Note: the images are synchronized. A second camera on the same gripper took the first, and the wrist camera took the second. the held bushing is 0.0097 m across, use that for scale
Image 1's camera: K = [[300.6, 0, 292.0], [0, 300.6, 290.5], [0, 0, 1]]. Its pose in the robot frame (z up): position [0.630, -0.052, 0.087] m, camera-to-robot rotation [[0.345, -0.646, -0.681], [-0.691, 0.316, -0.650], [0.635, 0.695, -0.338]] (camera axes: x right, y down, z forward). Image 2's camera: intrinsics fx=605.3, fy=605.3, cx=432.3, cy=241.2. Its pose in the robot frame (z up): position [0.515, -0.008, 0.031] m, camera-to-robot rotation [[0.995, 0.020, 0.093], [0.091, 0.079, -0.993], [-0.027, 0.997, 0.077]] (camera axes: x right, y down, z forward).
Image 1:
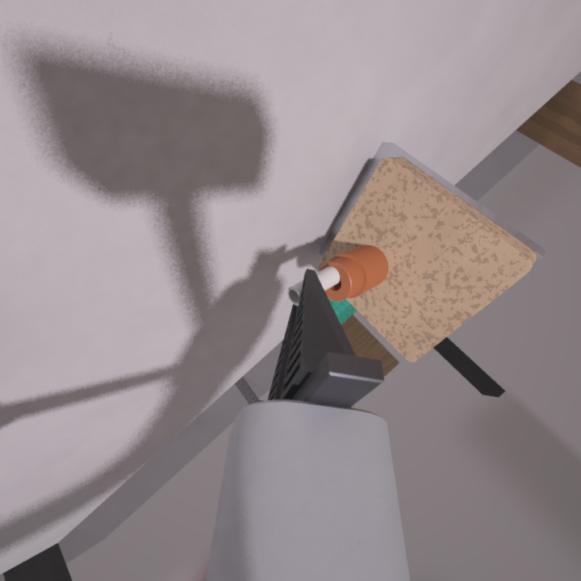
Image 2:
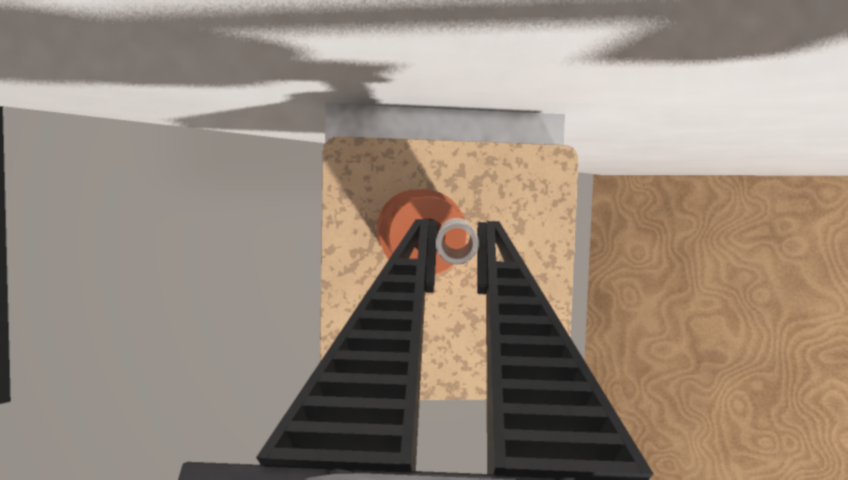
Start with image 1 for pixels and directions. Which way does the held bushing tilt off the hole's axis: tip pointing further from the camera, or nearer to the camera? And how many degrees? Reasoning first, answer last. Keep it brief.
If it were straight, the held bushing would be seen about 40° from end-on
It's seen about 48° from end-on
Its tail end leans 48 - 40 = 8° further from the camera, so its tip points nearer to the camera
So: Nearer, 8 deg
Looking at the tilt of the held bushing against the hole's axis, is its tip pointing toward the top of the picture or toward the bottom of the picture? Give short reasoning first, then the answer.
Tip at (332, 275)
20 mm back along its center line: (305, 290)
If it were straight, that would be at (307, 286)
The difference has a component of 2.8 px toward the bottom of the picture
At about 2.11 px/mm, that's 2.8 / 2.11 = 1.3 mm
Its tail end leans asin(1.3 / 20) = 4° that way, so its tip points toward the top of the picture
So: Up
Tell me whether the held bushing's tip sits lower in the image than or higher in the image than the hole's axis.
Higher
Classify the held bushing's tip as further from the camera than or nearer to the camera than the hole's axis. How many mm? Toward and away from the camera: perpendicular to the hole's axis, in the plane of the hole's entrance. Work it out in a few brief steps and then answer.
Tip at (332, 275), hole at (333, 282)
Gap along the axis ≈ 5.9 mm
Pushed straight in, it lands at (339, 272)
Its miss has a component of 8.9 px nearer to the camera
Scale that way ≈ 1.46 px/mm
Offset = 8.9 / 1.46 = 6.1 mm
So: Nearer, 6.1 mm
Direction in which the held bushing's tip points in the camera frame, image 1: [0.73, -0.39, 0.56]
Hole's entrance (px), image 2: (428, 236)
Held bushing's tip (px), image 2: (456, 235)
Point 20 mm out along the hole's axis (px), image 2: (437, 241)
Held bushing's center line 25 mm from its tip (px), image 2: (457, 242)
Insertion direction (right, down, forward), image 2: [-0.12, -0.08, 0.99]
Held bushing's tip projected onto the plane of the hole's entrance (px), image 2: (453, 234)
